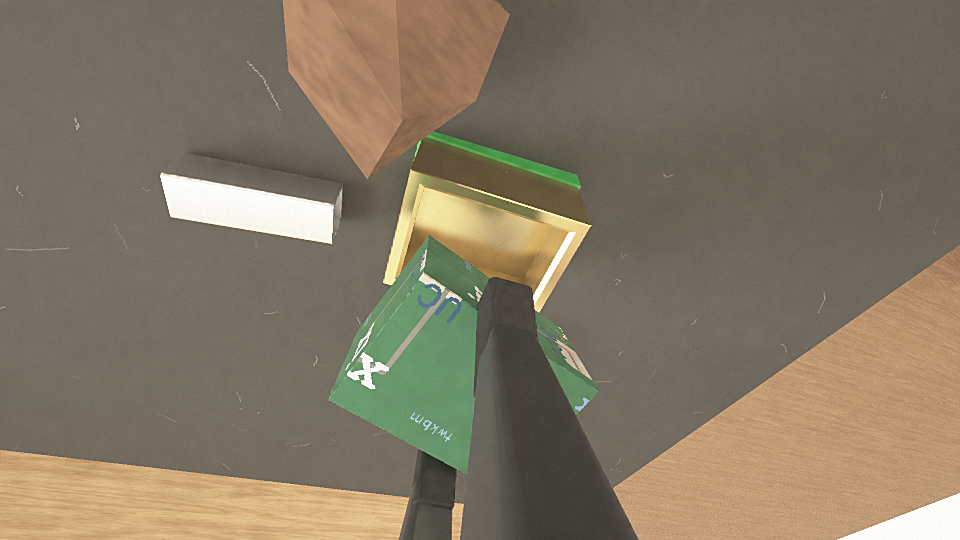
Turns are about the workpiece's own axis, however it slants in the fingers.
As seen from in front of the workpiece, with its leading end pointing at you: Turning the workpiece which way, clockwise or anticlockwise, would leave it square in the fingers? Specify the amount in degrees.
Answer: 20 degrees clockwise

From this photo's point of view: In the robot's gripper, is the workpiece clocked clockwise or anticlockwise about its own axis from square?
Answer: clockwise

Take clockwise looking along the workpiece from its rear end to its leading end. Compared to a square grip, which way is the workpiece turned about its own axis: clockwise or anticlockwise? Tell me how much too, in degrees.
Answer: 20 degrees clockwise

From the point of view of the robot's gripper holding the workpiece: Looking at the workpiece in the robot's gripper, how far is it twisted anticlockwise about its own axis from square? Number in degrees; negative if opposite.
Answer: -20
